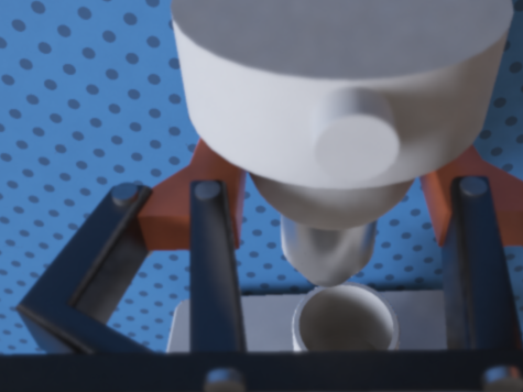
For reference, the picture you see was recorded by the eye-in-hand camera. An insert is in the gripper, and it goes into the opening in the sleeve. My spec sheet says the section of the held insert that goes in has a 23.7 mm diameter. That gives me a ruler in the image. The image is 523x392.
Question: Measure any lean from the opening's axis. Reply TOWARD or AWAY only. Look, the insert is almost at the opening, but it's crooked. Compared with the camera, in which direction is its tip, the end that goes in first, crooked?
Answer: AWAY
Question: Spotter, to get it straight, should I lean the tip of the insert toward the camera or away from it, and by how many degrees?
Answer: Toward the camera, 2°
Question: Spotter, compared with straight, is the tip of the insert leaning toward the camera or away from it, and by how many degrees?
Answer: Away from the camera, 2°
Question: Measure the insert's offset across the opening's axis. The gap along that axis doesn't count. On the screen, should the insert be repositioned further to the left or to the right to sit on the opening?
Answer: It should be repositioned further to the right.
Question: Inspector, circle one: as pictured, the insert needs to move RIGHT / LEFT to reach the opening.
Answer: Right
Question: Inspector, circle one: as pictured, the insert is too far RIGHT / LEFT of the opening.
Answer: Left
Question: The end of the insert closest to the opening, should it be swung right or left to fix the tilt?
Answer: It should be swung right.
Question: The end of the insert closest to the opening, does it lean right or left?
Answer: It leans left.
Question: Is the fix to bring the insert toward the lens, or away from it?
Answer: Toward the lens, 5 mm.
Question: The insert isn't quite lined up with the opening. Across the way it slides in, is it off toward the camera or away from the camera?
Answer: away
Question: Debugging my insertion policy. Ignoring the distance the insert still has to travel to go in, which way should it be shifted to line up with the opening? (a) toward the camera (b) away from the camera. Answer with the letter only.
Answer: a
